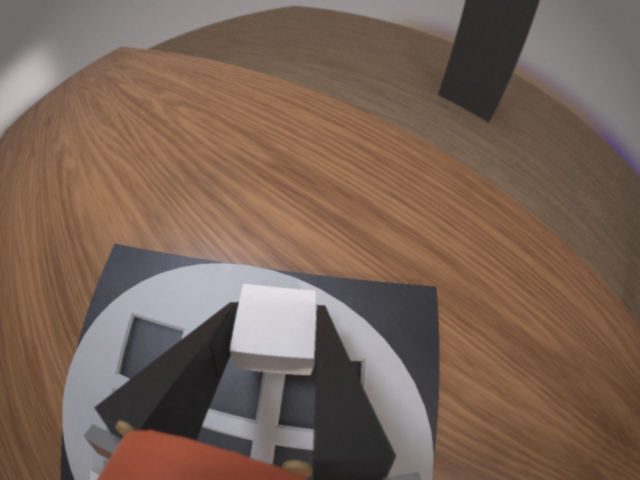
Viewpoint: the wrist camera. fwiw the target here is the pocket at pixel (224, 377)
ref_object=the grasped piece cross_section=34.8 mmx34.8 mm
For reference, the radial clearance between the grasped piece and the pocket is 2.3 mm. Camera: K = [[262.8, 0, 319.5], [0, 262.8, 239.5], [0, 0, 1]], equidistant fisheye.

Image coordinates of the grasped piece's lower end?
(275, 340)

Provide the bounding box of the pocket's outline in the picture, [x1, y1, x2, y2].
[185, 335, 266, 420]

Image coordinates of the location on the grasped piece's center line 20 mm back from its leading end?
(276, 320)

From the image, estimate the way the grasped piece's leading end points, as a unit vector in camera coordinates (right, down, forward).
[-0.15, 0.74, 0.66]

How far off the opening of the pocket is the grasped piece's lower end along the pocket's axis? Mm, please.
8.7 mm

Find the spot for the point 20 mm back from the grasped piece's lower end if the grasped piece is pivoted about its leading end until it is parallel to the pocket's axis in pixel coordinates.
(269, 332)

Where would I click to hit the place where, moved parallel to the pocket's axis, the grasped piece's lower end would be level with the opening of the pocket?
(277, 343)

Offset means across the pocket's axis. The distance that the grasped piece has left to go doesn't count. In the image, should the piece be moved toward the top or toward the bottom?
Bottom

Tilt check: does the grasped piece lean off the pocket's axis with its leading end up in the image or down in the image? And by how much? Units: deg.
Down, 16.2 degrees

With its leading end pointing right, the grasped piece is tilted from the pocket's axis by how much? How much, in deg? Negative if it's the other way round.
-6.9

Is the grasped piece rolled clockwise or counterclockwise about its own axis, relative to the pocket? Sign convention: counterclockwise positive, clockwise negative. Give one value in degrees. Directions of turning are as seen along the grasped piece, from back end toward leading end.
6.0

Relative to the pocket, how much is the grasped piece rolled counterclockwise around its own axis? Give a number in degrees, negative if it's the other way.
6.0
